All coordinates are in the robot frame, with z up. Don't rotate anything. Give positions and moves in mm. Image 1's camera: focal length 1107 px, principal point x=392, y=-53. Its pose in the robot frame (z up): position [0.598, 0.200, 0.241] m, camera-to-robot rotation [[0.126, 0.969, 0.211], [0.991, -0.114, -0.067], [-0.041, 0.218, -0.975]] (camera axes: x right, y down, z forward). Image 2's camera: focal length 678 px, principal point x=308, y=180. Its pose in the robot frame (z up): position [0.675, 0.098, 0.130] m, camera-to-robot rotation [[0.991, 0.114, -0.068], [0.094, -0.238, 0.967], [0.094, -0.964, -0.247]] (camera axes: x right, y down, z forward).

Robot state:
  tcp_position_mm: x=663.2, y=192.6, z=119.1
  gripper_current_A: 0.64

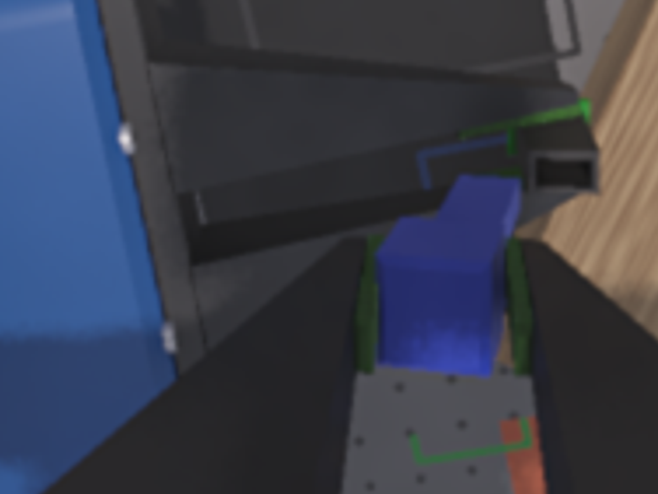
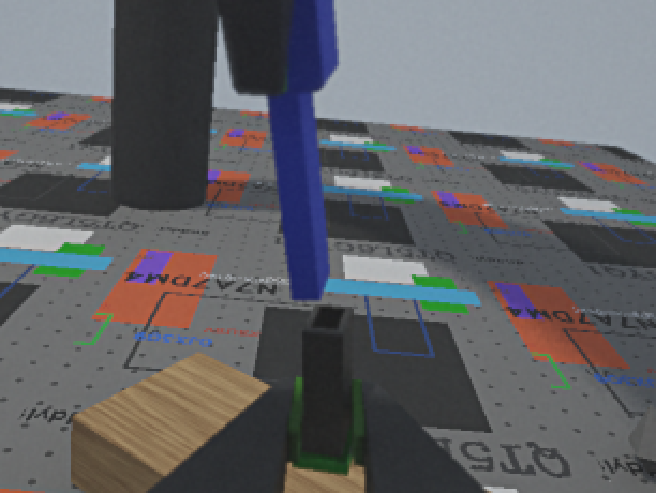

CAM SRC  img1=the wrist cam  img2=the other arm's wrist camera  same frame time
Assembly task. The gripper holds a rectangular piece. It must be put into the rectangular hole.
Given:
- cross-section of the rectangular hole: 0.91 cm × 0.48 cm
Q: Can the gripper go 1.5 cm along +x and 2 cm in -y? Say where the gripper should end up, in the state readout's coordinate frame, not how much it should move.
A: x=678.2, y=172.6, z=119.1

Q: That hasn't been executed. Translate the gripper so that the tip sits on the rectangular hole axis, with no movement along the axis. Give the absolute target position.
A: x=665.3, y=204.6, z=119.2
